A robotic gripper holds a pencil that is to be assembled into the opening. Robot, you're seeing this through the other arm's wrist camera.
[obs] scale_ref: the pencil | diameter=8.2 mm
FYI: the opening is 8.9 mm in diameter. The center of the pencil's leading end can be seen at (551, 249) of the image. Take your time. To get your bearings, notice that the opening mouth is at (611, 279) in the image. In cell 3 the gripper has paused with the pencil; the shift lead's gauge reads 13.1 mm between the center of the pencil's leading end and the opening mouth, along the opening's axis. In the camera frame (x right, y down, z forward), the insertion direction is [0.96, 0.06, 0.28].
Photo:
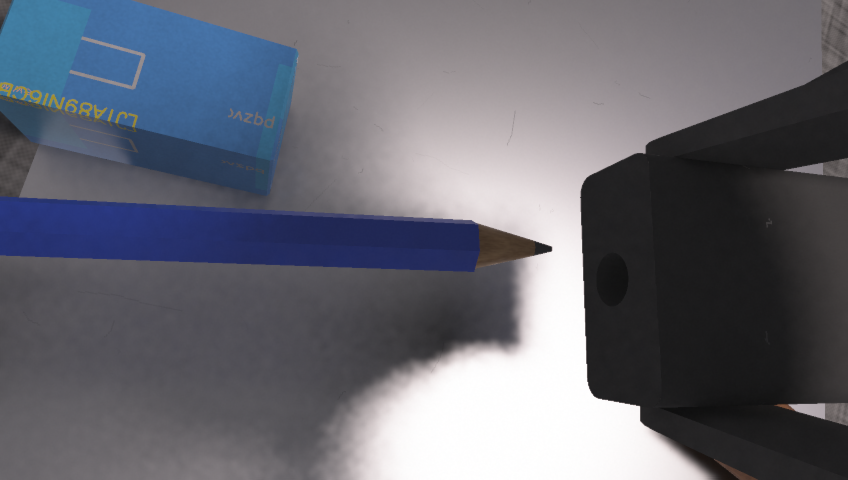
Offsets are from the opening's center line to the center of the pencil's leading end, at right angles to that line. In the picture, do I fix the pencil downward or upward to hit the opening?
Fix it downward in the picture.
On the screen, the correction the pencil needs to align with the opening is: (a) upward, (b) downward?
(b) downward
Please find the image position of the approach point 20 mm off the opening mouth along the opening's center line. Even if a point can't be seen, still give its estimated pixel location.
(499, 274)
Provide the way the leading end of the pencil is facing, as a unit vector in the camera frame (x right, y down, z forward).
[0.98, 0.04, 0.17]
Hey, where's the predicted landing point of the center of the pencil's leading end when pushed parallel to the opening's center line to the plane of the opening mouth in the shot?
(625, 253)
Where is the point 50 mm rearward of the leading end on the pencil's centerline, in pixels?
(208, 234)
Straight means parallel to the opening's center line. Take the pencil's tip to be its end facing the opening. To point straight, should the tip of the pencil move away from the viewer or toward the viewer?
away
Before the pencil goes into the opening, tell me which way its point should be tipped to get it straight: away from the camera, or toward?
Away
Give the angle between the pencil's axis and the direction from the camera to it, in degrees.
68 degrees
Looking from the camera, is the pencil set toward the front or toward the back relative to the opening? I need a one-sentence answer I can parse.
It is set toward the front.
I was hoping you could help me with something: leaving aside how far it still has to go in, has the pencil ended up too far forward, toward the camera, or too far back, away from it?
forward
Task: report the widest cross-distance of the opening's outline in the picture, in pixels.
54 px
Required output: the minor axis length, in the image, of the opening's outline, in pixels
32 px
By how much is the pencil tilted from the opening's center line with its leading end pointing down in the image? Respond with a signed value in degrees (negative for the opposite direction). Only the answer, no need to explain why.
-1
